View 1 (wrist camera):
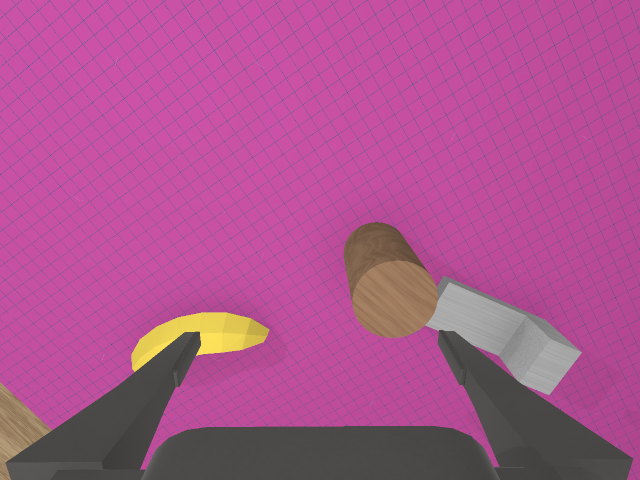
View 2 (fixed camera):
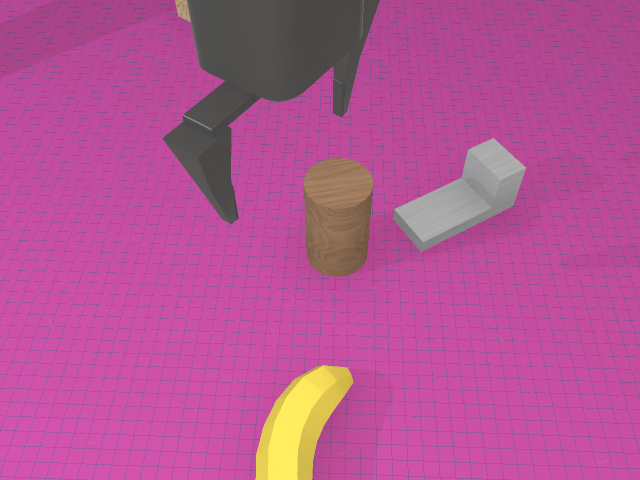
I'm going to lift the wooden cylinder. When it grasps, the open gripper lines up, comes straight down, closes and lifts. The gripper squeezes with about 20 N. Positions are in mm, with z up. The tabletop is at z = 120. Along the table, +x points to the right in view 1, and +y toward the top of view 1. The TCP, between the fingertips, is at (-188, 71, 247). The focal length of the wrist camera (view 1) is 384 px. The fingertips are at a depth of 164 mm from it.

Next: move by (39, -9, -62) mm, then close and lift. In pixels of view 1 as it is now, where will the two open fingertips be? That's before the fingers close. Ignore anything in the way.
(300, 292) and (472, 291)

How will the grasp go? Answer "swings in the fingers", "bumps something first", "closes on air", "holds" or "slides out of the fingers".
holds
